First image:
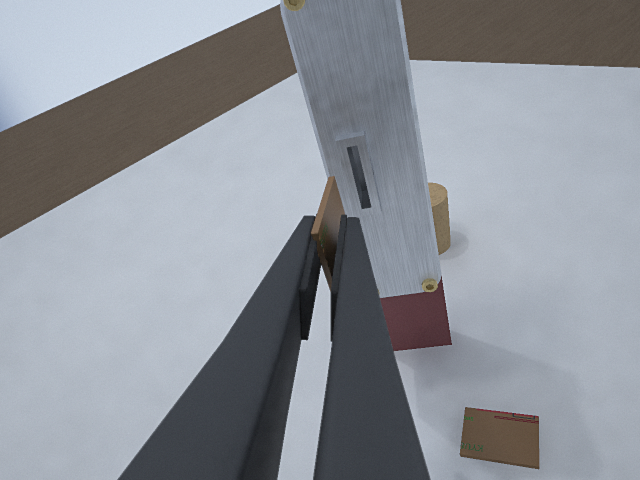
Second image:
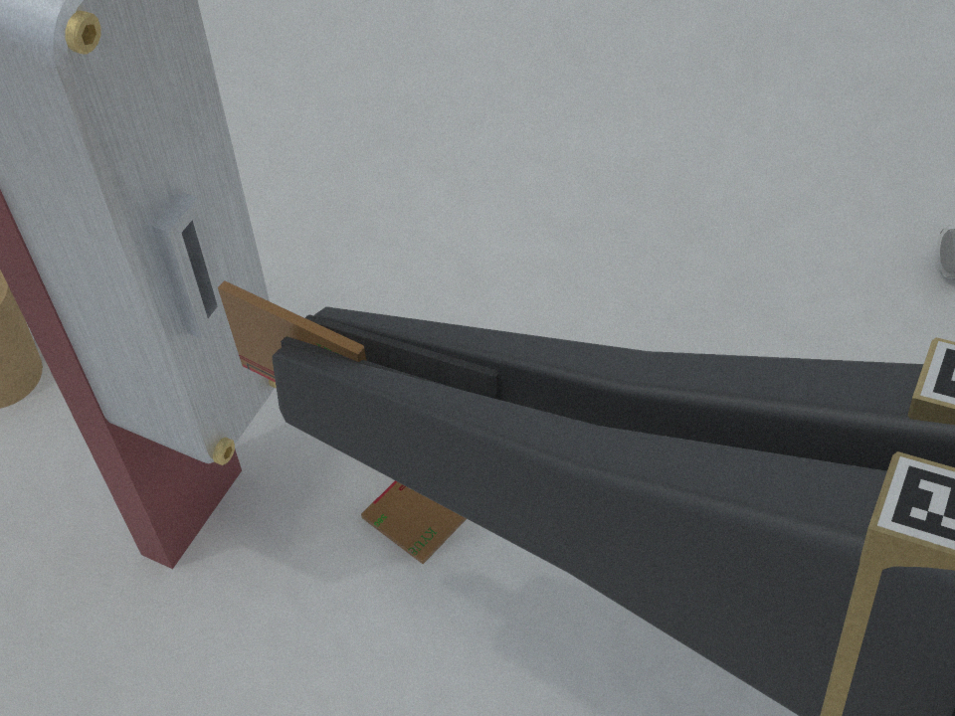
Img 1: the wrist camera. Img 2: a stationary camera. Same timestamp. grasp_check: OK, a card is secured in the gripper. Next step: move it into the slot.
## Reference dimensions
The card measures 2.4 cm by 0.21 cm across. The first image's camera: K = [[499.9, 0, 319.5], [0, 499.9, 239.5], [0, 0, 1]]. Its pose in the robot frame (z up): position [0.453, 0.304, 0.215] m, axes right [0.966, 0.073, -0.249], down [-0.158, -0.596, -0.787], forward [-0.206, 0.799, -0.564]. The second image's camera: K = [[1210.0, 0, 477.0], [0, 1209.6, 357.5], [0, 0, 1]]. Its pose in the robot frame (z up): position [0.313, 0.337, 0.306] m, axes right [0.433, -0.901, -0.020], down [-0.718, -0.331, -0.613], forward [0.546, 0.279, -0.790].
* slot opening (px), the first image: (359, 178)
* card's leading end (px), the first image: (340, 206)
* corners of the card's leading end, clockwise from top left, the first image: (328, 176), (334, 175), (350, 234), (345, 234)
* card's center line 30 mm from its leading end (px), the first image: (326, 261)
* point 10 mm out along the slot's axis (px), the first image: (359, 193)
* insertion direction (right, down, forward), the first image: [0.07, -0.60, 0.80]
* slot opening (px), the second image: (200, 271)
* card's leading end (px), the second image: (232, 324)
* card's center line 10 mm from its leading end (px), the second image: (273, 344)
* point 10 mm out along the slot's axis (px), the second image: (243, 287)
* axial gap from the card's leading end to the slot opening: 11.7 mm
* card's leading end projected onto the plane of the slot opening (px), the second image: (182, 305)
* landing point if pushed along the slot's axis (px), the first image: (341, 188)
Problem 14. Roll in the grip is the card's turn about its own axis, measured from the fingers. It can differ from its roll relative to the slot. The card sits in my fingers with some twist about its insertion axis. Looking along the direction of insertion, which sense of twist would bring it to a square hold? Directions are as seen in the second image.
Clockwise
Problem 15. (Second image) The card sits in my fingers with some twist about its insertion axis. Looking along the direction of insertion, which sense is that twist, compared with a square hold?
Counterclockwise
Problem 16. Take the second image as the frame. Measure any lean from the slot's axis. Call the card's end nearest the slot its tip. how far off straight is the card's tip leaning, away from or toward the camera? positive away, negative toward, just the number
+4°
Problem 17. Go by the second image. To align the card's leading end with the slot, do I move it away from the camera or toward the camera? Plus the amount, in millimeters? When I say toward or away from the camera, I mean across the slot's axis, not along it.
away, 1.6 mm
